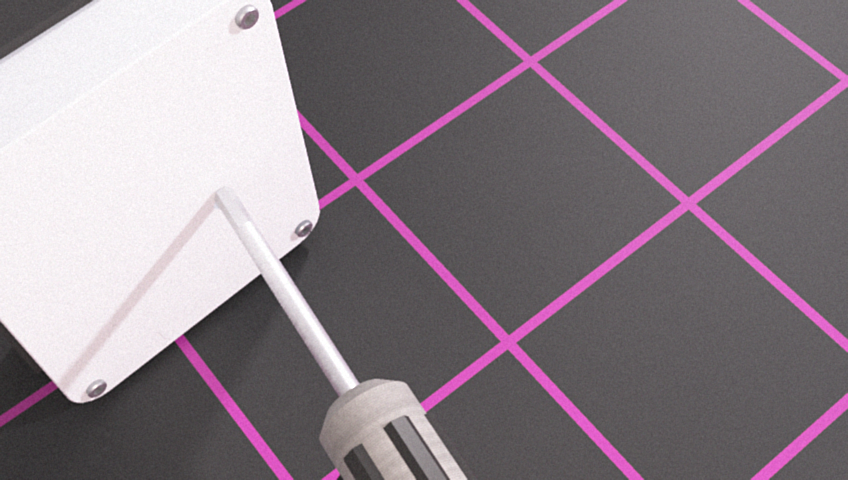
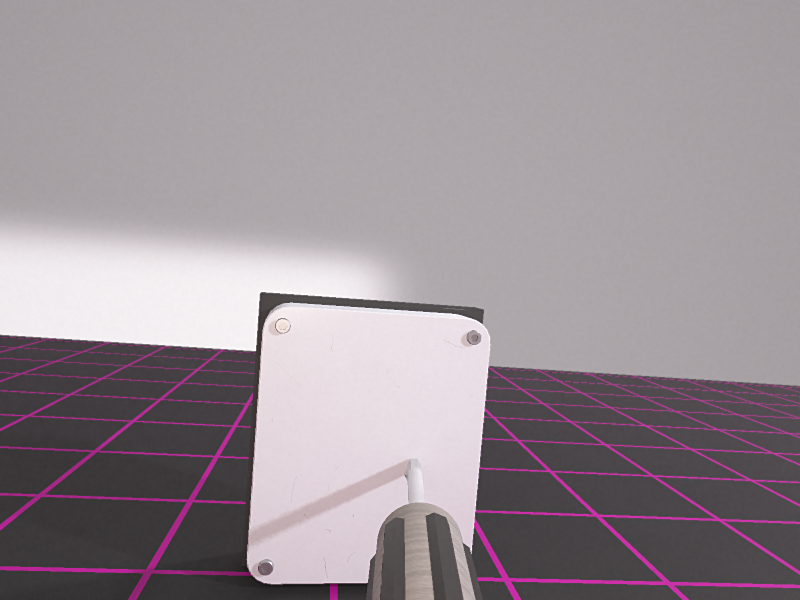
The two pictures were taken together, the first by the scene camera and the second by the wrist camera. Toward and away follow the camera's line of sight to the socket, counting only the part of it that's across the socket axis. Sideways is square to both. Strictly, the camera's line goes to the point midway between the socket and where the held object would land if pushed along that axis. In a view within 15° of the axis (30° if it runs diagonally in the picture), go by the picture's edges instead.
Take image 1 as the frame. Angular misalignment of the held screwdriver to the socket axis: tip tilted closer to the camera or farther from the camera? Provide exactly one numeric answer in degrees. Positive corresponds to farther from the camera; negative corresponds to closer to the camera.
+3
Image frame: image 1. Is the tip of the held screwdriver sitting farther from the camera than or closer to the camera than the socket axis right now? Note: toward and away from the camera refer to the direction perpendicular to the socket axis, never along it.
closer
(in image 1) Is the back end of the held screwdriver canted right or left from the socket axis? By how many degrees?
10 deg left
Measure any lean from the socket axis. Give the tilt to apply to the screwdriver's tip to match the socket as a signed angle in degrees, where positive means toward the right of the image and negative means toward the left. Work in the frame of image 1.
-10°
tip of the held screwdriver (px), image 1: [222, 192]
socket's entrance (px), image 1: [222, 201]
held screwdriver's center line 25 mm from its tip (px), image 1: [283, 287]
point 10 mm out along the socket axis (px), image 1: [254, 232]
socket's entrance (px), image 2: [411, 474]
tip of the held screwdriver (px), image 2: [414, 464]
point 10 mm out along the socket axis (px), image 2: [418, 486]
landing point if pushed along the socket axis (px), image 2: [413, 463]
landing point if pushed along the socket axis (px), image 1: [221, 191]
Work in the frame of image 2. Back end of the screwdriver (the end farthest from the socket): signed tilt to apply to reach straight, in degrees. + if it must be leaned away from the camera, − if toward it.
6°
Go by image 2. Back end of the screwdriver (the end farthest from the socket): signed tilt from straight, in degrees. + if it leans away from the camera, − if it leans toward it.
-6°
